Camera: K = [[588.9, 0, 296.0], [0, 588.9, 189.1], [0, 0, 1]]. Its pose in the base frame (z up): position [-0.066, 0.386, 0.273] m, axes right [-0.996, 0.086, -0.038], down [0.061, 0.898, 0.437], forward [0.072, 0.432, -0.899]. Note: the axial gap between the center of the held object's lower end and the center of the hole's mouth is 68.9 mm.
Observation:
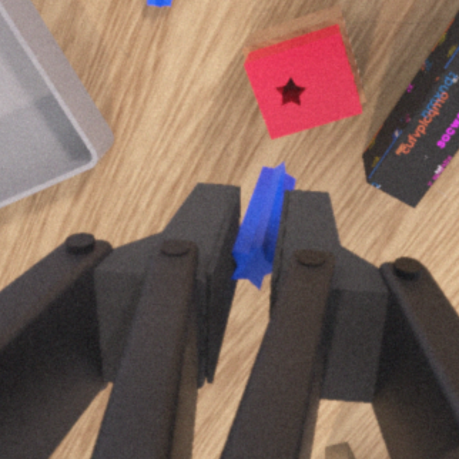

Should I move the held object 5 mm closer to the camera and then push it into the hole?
No. Tilt the held object's rear end 2 degrees right and 6 degrees farther from the camera, pivoting on its tip. Twist it 21 degrees counterclockwise, as seen from its rear end. Then make that move, and push it straight in.
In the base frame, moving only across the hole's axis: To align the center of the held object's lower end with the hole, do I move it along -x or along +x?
-x
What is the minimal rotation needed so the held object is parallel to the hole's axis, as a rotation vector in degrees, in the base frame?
[-7, 0, 0]
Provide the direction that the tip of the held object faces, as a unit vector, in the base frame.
[-0.01, 0.12, -0.99]
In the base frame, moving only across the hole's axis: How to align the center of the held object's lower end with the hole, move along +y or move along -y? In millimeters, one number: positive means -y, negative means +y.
5
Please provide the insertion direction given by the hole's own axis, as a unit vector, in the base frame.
[0.00, 0.00, -1.00]
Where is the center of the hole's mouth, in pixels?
[290, 92]
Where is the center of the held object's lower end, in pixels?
[277, 177]
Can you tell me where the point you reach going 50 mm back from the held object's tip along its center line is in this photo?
[256, 252]
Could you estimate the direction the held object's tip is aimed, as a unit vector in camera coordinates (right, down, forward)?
[0.05, -0.33, 0.94]
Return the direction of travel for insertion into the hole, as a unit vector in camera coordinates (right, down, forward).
[0.04, -0.44, 0.90]
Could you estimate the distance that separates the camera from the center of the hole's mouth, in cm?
23.3 cm
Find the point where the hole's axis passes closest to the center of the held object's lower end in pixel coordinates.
[279, 162]
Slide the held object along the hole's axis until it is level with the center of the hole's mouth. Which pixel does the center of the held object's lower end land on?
[289, 104]
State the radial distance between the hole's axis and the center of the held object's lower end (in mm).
5 mm
